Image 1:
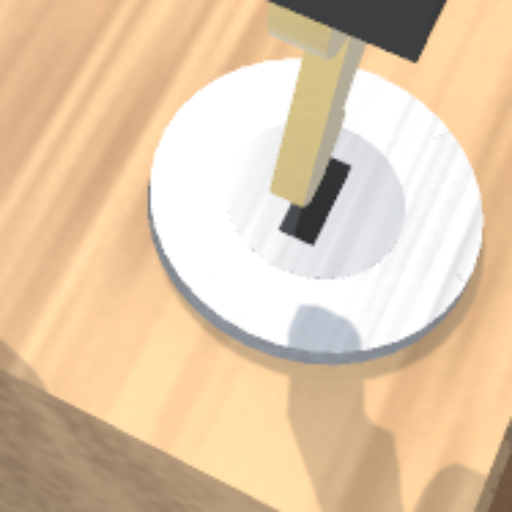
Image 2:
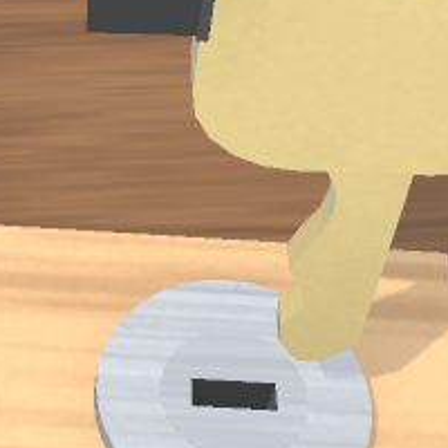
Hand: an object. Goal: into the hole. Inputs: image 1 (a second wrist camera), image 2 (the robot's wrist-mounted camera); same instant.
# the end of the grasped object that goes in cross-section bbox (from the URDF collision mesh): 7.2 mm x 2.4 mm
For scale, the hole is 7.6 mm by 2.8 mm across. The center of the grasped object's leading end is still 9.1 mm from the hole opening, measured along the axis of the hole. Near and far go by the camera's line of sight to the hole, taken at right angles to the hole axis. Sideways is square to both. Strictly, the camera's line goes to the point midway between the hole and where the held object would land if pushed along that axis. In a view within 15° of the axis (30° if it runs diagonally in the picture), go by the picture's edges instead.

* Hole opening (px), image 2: [234, 394]
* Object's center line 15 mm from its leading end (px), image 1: [334, 56]
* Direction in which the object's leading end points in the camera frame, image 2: [-0.01, 0.64, 0.77]
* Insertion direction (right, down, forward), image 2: [-0.06, 0.65, 0.76]
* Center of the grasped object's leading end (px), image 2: [307, 348]
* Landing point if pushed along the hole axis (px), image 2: [287, 403]
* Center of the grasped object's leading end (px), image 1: [299, 183]
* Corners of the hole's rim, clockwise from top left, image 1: [317, 150], [352, 166], [313, 246], [277, 230]
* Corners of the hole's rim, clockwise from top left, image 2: [190, 378], [275, 383], [277, 411], [192, 406]
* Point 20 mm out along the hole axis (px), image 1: [358, 50]
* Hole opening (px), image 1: [315, 197]
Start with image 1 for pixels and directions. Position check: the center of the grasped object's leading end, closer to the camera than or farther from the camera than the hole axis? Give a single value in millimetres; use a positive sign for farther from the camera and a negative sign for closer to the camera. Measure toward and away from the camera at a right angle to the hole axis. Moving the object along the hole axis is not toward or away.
-4.5
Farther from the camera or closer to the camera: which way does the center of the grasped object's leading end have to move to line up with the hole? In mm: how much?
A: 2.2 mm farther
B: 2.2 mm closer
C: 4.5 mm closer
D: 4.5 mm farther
D
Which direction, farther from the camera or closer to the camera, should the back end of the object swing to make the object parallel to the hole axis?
Closer
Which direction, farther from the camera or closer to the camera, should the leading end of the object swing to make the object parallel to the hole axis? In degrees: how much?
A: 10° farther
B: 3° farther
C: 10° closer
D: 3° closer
B
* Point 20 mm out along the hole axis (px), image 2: [274, 265]
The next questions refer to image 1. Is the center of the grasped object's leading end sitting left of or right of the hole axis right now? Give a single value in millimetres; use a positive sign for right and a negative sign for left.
-1.3
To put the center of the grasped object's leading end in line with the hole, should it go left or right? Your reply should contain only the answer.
Right
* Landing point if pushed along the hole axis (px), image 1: [283, 244]
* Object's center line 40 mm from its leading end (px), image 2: [399, 23]
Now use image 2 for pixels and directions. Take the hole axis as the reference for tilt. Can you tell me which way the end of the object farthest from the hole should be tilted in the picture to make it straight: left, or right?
Right
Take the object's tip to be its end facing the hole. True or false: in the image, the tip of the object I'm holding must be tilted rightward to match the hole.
False
